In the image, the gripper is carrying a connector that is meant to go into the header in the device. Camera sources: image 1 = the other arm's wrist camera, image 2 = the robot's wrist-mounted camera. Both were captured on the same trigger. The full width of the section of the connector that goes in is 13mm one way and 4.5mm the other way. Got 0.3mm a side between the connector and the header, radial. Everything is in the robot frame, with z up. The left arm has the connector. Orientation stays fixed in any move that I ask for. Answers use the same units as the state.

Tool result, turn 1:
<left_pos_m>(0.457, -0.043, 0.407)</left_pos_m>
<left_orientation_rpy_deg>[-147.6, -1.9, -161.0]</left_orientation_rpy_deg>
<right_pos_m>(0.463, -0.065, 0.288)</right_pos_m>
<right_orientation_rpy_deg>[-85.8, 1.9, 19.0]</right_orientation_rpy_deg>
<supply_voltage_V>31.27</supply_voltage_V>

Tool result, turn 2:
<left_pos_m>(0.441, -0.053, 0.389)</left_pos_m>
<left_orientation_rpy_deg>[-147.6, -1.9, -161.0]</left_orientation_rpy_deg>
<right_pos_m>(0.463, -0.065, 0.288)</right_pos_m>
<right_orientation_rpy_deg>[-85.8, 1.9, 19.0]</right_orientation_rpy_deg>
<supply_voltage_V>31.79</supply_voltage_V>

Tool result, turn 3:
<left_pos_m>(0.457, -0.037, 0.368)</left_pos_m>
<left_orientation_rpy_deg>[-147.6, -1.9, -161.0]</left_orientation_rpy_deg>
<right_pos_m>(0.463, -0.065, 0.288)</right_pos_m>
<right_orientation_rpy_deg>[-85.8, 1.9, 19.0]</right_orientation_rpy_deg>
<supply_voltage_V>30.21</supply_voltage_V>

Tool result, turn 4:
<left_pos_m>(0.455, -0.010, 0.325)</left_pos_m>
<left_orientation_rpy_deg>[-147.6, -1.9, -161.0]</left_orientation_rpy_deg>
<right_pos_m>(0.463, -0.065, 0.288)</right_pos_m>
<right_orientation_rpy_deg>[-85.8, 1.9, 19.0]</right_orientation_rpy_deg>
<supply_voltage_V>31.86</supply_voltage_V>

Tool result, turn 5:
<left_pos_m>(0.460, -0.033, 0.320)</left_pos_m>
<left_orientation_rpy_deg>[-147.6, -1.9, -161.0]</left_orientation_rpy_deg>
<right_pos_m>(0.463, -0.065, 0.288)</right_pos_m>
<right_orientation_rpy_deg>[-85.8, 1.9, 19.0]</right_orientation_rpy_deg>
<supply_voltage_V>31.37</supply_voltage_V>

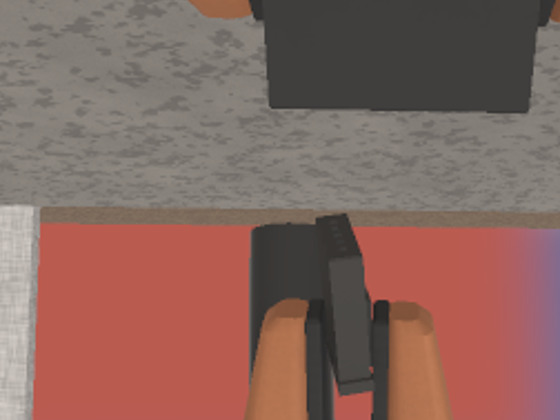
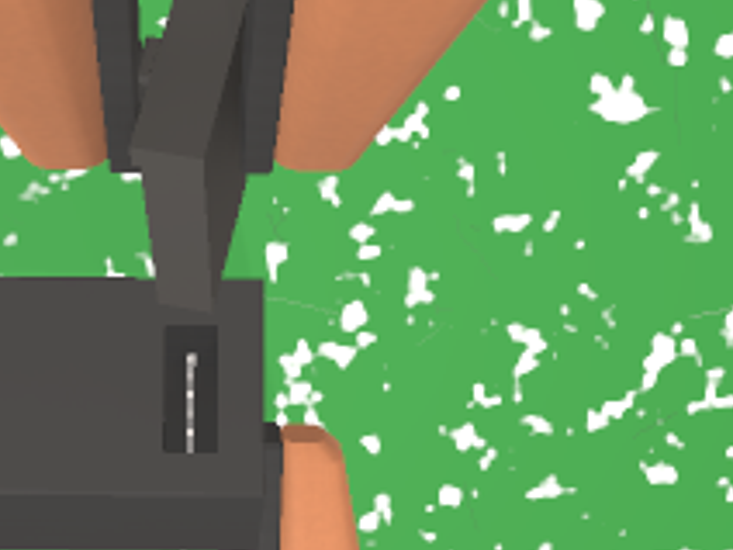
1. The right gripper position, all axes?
(0.463, -0.065, 0.288)
